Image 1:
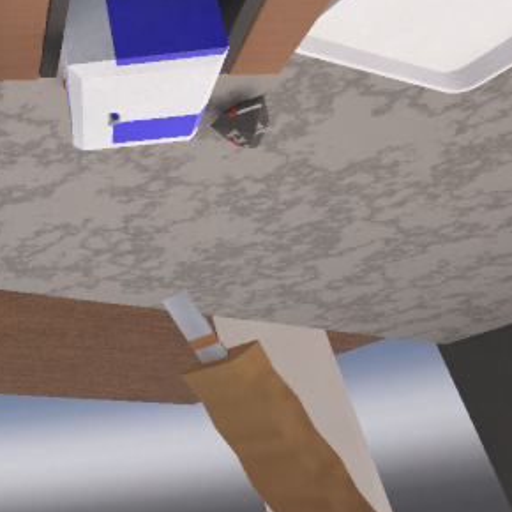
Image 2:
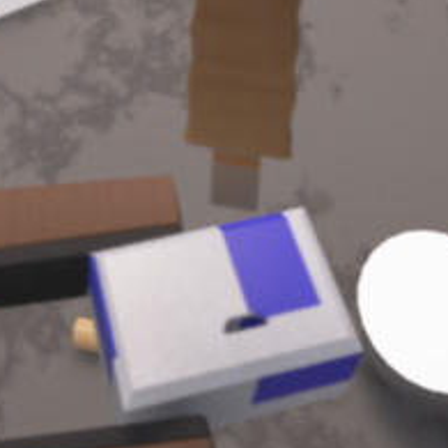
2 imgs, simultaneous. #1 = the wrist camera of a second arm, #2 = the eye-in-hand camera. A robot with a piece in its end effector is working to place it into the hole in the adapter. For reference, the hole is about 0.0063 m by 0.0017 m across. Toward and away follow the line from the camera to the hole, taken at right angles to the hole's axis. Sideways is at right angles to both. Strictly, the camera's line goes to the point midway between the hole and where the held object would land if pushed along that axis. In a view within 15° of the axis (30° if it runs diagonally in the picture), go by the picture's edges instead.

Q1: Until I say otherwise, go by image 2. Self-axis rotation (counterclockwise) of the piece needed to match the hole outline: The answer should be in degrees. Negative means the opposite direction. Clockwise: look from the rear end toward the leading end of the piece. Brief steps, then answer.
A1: Across its leading end, its midline runs from (210,201) to (256,209)
Matched to the hole, that would run from (212,208) to (255,203)
So it's rolled about 26° clockwise
Final answer: 26
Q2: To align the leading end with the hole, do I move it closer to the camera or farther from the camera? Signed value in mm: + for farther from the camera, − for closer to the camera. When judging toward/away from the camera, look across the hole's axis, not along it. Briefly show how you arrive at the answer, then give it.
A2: Image 2: leading end at (233,205), hole at (244,322)
Image 1: leading end at (174,293), hole at (114,120)
Let g be the gap along the axis, d the offset away from image 2's camera, and s the offset to the right in image 2
s ≈ -4.6 mm
In image 2 it looks 11.0 mm out along the axis: 0.4 g + 0.92 d + 0.04 s = 11.0
In image 1 it looks 22.2 mm out along the axis: 0.94 g + 0.2 d + 0.26 s = 22.2
Solving: g = 24.6 mm, d = 1.5 mm
Final answer: -1.5
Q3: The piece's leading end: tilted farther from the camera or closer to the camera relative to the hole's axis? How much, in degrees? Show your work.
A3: If it were straight, the piece would be seen about 29° from end-on
It's seen about 56° from end-on
Its rear end leans 56 - 29 = 27° farther from the camera, so its leading end points closer to the camera
Final answer: Closer, 27°
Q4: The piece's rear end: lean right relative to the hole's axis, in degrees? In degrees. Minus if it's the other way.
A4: -8
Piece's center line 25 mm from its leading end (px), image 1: (310,496)
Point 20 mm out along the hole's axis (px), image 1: (137,263)
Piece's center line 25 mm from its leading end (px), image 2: (246,9)
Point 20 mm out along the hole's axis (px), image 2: (263,249)
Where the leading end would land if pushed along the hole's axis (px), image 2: (214,297)
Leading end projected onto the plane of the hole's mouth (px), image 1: (142,110)
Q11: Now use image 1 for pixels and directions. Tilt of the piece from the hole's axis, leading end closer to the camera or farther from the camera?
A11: Closer
